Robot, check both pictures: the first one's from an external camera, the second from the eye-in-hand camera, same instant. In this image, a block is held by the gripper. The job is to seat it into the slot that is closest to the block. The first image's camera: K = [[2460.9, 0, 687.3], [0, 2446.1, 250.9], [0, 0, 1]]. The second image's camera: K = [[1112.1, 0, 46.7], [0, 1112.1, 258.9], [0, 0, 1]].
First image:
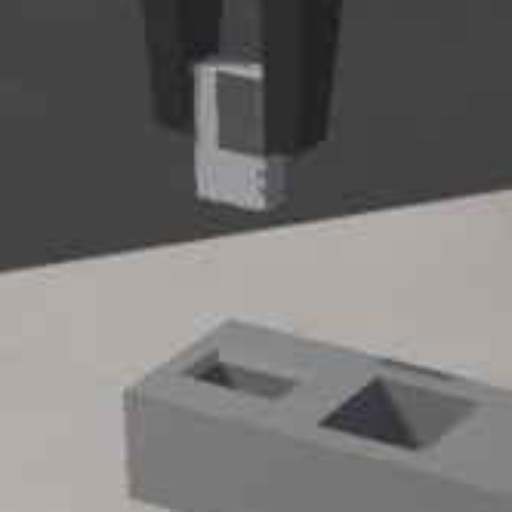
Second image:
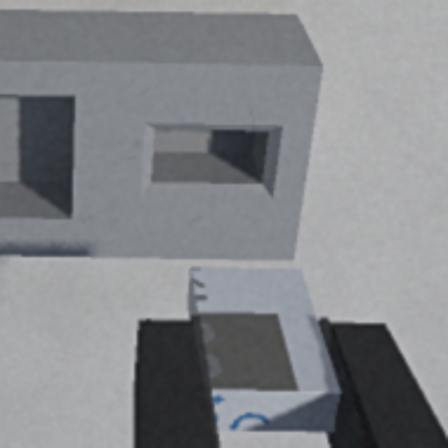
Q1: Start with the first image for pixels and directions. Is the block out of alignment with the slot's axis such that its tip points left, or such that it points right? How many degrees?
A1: 0 degrees
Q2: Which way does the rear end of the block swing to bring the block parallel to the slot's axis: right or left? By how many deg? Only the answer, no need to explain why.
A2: 0 degrees
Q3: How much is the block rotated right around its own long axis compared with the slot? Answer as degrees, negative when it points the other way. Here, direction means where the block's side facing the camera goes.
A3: 0
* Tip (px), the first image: [240, 198]
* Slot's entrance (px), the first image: [246, 373]
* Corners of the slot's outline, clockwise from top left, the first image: [190, 373], [219, 353], [301, 374], [273, 395]
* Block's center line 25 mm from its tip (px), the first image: [237, 77]
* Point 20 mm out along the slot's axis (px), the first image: [243, 283]
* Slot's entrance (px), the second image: [210, 161]
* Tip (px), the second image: [243, 286]
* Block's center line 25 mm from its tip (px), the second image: [270, 400]
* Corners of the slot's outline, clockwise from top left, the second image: [155, 133], [270, 135], [263, 189], [151, 187]
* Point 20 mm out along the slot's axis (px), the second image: [224, 220]
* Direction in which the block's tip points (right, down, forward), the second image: [0.02, -0.54, 0.84]
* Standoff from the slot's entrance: 37.9 mm
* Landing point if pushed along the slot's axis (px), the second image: [213, 163]
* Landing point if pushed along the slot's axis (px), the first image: [244, 372]
